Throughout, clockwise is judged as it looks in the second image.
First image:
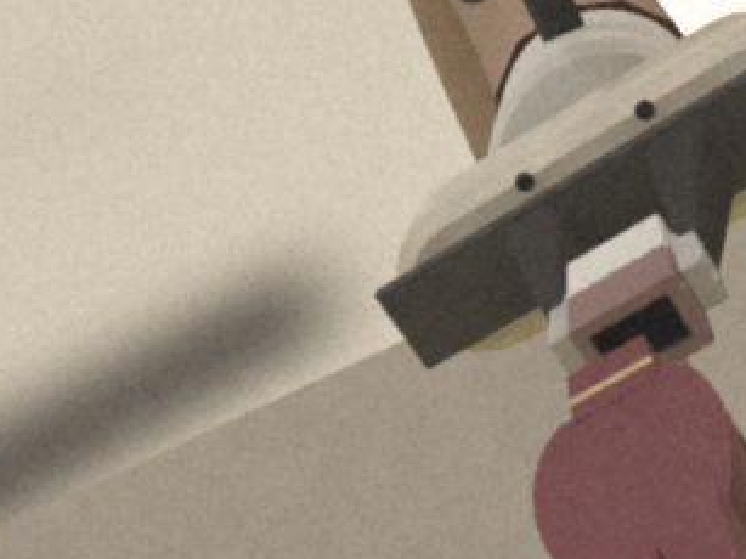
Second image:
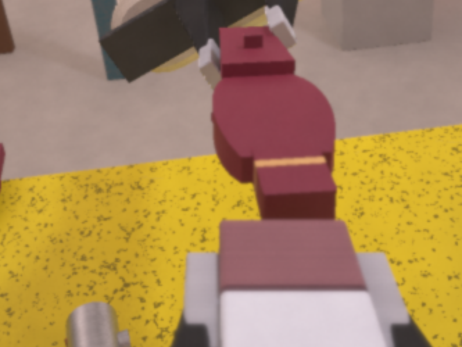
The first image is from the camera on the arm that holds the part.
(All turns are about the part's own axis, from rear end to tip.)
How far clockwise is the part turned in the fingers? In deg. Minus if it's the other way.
30

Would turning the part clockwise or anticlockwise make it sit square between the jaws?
Anticlockwise
